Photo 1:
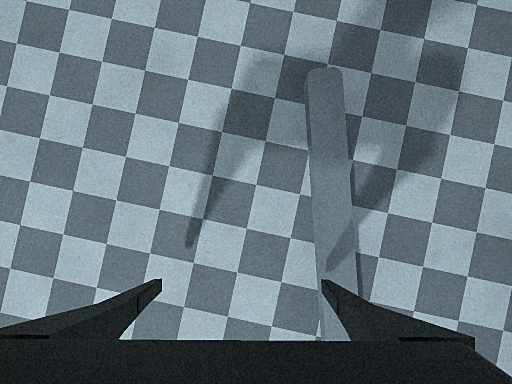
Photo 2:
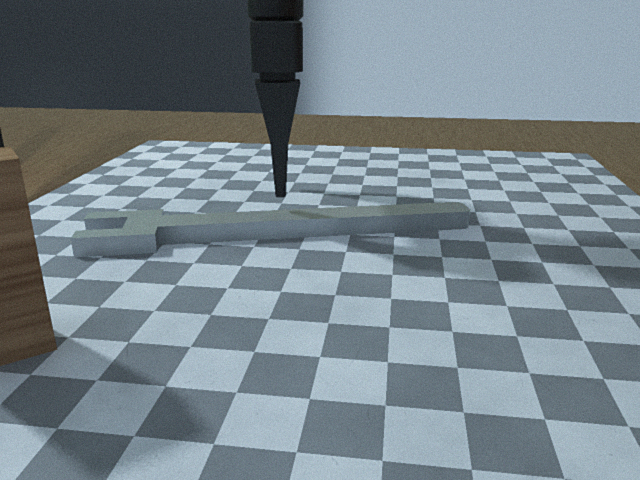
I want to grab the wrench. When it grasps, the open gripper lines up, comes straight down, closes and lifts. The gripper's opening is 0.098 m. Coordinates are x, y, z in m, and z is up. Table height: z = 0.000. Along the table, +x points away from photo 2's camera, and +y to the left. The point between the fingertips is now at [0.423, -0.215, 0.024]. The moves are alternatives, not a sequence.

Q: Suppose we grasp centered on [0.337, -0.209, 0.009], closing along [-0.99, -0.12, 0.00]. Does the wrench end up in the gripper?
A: Yes.

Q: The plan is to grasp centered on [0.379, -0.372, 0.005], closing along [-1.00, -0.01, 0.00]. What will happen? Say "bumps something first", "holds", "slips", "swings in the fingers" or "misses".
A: misses
